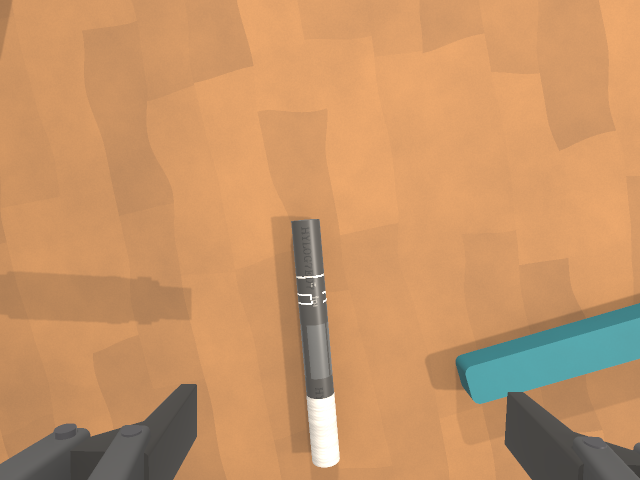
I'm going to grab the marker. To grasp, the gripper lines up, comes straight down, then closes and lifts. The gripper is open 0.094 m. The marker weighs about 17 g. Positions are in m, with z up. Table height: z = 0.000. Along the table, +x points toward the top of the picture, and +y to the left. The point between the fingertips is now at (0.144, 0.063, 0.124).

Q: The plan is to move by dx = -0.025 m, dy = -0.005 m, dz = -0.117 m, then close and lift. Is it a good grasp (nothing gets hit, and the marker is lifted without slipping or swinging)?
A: Yes.

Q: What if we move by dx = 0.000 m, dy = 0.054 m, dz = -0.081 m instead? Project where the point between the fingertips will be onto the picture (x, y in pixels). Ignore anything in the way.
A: (230, 335)

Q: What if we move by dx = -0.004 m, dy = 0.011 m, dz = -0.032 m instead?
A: (317, 384)
